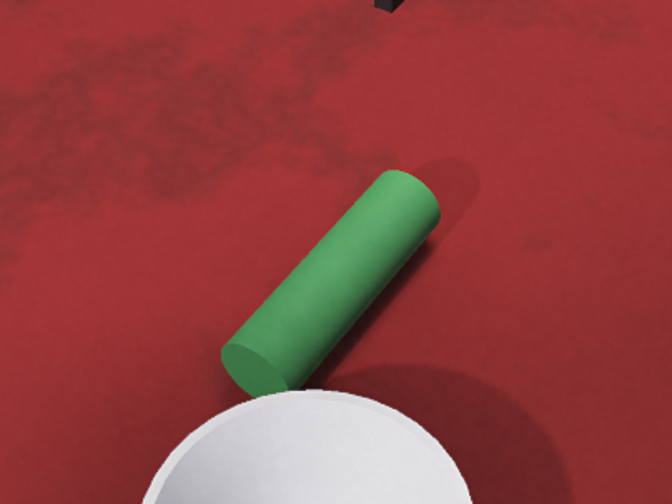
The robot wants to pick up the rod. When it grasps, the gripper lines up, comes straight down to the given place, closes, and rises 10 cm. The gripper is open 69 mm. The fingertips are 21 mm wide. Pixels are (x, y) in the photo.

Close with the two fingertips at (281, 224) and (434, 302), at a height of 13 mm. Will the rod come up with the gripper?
Yes.
